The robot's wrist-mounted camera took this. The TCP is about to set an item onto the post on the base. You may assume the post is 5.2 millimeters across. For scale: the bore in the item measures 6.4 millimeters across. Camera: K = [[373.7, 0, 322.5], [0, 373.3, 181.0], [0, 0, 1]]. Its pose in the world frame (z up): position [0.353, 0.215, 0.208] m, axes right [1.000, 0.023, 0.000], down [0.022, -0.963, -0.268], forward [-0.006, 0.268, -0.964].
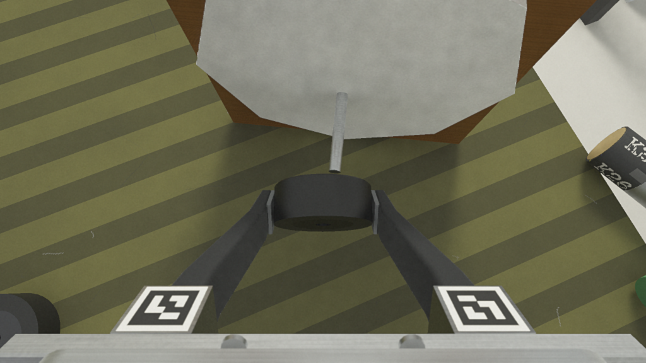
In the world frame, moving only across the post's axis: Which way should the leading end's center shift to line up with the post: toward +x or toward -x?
+x
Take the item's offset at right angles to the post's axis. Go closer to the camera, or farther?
Closer.
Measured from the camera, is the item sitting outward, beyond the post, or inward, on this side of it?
Outward
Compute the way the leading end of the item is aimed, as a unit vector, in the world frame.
[-0.03, 1.00, 0.00]
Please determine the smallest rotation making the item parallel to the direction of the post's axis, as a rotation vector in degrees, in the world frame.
[0, 0, -6]
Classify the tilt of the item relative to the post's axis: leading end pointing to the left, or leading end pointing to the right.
Left
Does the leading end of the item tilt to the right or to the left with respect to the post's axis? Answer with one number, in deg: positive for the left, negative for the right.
+6
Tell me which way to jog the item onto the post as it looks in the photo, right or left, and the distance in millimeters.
Right, 4.4 millimeters
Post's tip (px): (334,171)
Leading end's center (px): (322,187)
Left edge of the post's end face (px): (328,171)
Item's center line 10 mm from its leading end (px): (323,209)
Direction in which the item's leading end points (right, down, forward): [-0.01, -0.96, 0.27]
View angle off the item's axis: 75 deg
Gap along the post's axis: 6.7 mm
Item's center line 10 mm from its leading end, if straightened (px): (320,209)
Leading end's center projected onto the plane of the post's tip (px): (324,172)
